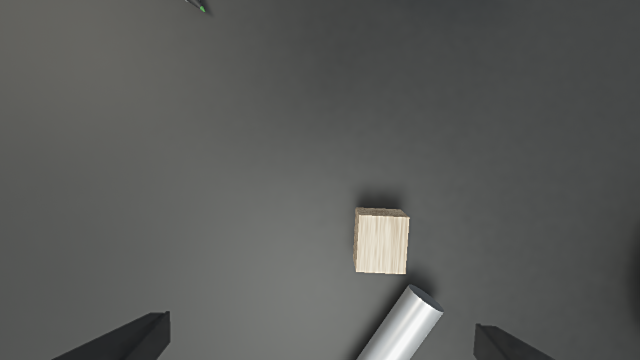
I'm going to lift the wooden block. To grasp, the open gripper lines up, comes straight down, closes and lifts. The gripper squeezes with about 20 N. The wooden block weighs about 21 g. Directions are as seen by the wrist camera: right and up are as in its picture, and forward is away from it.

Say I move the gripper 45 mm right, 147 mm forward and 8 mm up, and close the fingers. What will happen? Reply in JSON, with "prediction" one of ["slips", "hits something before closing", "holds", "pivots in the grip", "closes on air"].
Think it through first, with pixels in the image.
Open fingertips: (324, 227) and (444, 231)
Their height above the table: 11 mm
Way in: clear.
The fingers overlap it by 16 mm from their tips.
Width at the pads: 32 mm
Once gripped, the pads press on it head-on.
Weight: about 21 g
Center of mass: (379, 239), 6 mm horizontally from the middle of where it's gripped
The pads can hold that.
Answer: {"prediction": "holds"}

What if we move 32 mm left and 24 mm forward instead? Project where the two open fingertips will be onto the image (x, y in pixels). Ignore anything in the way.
(108, 297) and (350, 306)

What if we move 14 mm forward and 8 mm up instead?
(190, 283) and (453, 293)
